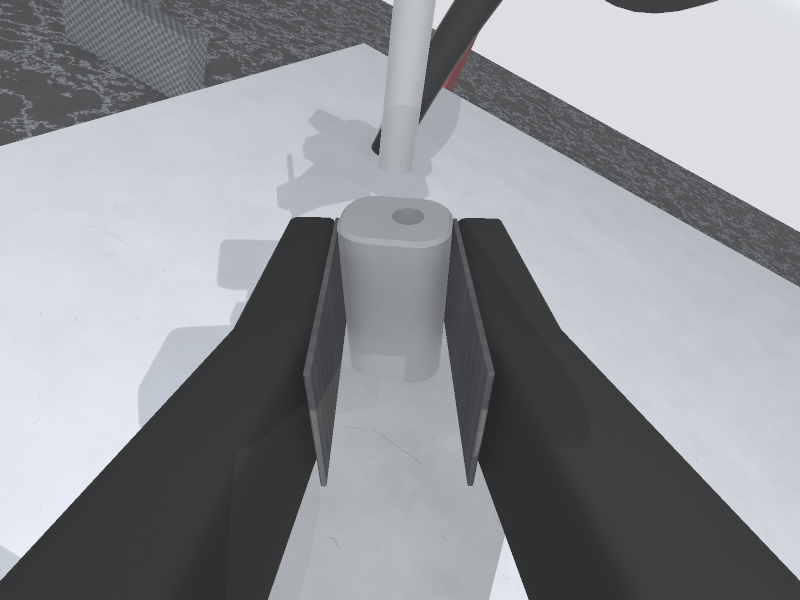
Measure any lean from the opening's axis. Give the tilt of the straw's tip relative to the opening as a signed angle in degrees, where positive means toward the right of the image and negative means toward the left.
-7°

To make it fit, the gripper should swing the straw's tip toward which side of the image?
Right

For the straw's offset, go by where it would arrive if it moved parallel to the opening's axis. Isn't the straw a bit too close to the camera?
Yes

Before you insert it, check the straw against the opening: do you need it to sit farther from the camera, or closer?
Farther

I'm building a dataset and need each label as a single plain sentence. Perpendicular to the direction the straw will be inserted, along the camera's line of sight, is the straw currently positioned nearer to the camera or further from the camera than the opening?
It is positioned nearer to the camera.

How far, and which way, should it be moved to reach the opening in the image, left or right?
1.9 mm right

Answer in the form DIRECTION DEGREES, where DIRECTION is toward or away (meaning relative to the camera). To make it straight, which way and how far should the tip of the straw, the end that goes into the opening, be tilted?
away 3

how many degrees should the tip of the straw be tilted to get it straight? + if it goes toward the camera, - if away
-3°
